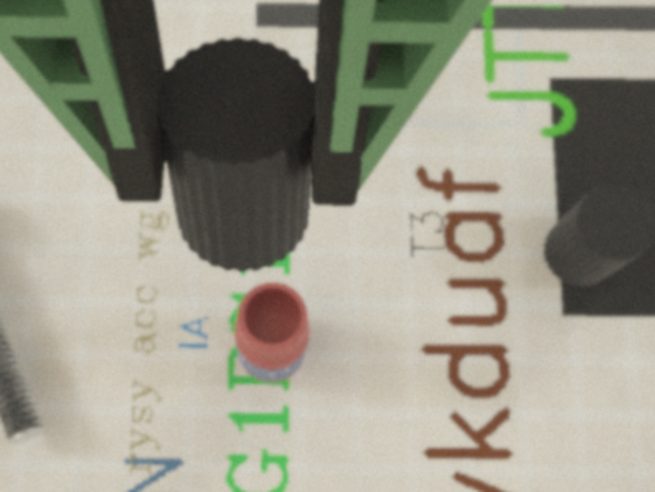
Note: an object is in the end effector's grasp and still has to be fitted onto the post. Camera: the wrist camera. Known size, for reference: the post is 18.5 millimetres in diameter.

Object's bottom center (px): (243, 214)
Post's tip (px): (272, 315)
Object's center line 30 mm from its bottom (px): (236, 99)
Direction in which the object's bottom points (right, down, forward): [0.01, 0.42, 0.91]

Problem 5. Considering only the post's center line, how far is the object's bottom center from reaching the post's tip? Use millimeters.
Hard to tell when looking along the axis: about 59 to 82 mm. A side view would settle it.
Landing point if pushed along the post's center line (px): (251, 308)
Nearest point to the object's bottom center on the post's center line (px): (275, 225)

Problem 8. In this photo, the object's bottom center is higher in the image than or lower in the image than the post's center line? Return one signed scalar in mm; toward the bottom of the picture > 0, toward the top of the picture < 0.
-2

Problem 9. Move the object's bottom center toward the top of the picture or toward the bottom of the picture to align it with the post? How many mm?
Down, 2 mm

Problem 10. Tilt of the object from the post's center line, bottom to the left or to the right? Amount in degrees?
0°

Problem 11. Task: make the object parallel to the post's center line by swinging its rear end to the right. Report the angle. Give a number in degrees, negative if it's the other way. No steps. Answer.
0

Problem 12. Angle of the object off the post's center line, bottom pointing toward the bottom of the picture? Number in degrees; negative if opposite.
14

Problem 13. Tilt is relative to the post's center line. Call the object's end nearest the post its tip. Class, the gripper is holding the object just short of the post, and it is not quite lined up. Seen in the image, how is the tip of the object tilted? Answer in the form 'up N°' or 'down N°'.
down 14°

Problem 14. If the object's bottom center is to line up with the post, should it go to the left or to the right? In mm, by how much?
Right, 6 mm

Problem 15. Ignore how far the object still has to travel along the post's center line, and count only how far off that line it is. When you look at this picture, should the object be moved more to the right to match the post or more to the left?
right
